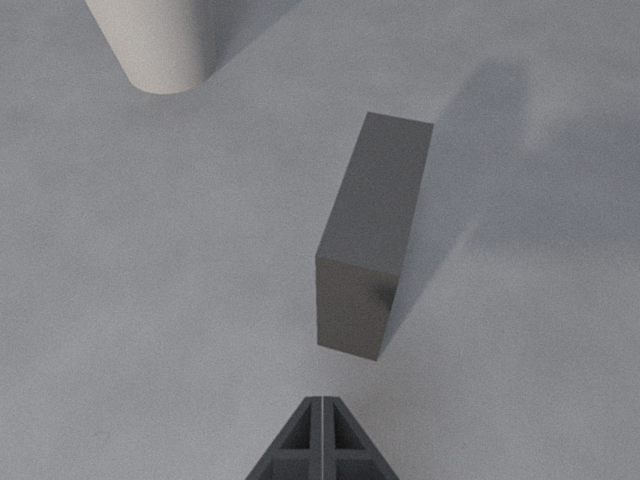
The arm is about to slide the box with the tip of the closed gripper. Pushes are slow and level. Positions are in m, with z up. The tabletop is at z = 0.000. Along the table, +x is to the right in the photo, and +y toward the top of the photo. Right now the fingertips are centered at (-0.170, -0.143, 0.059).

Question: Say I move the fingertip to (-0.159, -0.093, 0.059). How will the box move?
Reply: It slides along with almost no turn.
